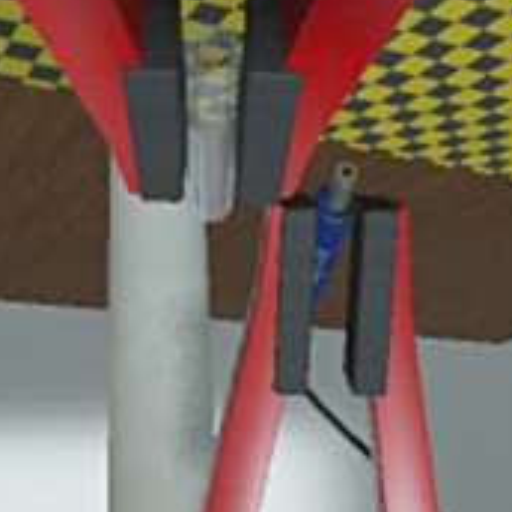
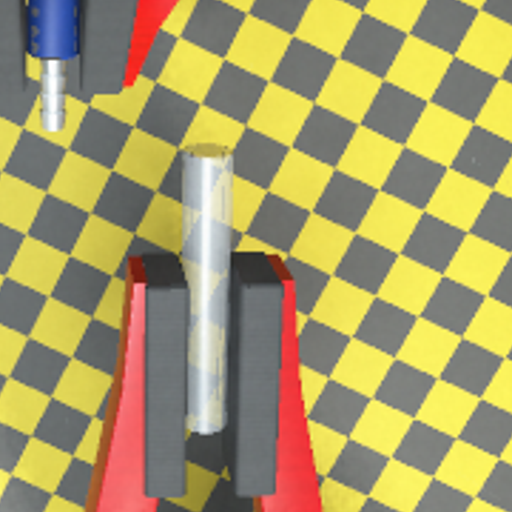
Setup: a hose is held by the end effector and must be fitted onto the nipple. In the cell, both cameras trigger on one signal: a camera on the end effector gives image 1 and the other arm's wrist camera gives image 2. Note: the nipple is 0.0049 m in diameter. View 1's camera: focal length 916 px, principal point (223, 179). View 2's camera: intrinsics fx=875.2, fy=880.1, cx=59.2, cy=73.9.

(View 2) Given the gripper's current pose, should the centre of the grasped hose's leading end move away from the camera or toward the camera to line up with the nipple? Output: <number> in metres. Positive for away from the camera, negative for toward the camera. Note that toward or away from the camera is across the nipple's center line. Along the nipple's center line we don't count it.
0.005

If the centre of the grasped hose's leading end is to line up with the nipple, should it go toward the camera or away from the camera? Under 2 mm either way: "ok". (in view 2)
away

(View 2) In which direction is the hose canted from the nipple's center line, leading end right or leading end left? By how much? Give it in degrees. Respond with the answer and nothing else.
left, 1.4°

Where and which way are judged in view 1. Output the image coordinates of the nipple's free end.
(346, 171)

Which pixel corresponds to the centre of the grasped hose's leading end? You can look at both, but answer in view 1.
(210, 201)

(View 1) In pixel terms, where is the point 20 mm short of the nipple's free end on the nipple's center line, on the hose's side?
(365, 117)

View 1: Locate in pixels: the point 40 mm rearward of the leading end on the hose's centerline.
(212, 88)

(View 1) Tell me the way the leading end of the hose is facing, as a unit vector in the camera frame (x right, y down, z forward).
[-0.02, 0.43, 0.90]

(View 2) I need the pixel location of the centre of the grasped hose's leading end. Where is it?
(208, 149)

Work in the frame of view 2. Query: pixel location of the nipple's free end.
(53, 127)

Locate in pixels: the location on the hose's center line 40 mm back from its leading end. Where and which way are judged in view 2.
(203, 368)

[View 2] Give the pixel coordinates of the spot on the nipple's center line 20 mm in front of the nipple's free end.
(52, 234)

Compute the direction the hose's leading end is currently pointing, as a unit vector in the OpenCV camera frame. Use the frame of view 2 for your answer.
[-0.02, -0.98, -0.21]

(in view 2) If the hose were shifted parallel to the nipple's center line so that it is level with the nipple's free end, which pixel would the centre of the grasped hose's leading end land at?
(208, 142)

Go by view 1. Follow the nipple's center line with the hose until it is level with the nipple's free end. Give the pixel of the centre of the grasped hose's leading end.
(209, 204)

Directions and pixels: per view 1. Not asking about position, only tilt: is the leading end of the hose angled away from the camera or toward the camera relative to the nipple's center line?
away
